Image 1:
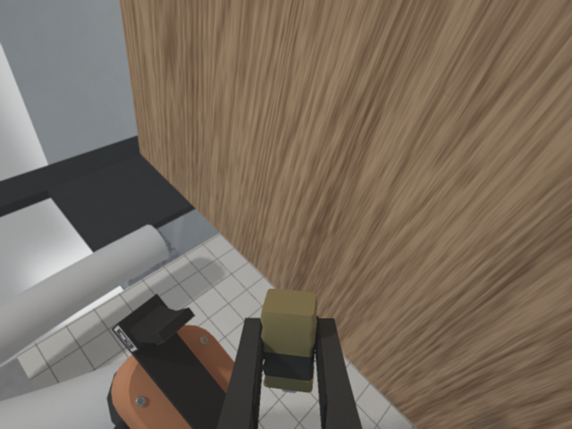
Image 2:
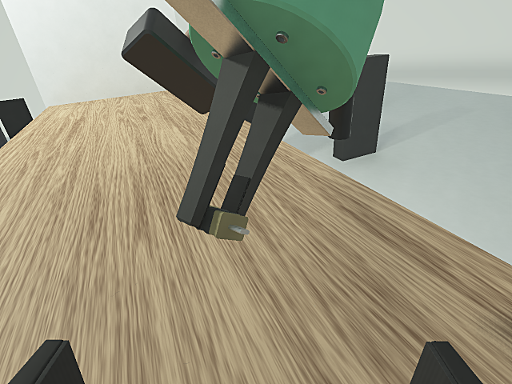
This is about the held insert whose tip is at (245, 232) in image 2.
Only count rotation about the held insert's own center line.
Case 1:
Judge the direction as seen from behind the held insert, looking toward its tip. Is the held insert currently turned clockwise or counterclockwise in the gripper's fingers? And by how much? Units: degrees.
8° clockwise

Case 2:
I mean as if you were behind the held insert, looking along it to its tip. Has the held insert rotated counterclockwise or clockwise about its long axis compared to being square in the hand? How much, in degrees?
8° clockwise

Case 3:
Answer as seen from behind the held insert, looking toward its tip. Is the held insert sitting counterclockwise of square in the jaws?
No
